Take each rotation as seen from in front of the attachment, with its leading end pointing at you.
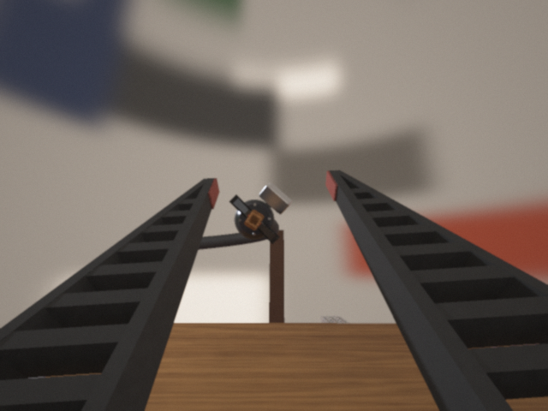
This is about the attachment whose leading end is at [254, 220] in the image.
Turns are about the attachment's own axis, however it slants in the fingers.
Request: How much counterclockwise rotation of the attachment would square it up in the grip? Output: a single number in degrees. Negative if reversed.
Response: -12
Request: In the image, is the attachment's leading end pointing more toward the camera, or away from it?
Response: Toward
